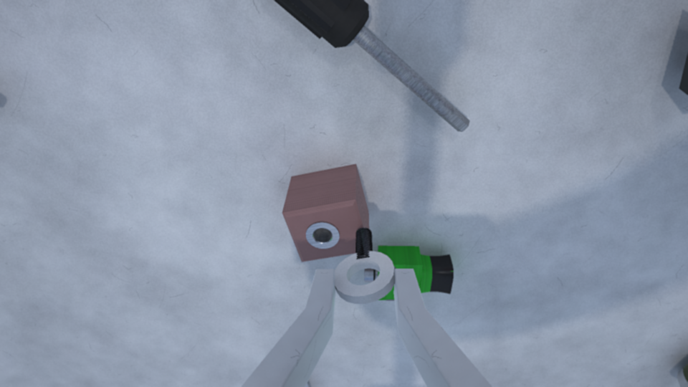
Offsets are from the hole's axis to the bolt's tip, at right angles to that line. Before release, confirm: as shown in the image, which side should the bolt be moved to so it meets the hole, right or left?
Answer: Left
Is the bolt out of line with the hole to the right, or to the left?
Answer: right
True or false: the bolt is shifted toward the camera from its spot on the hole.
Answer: True
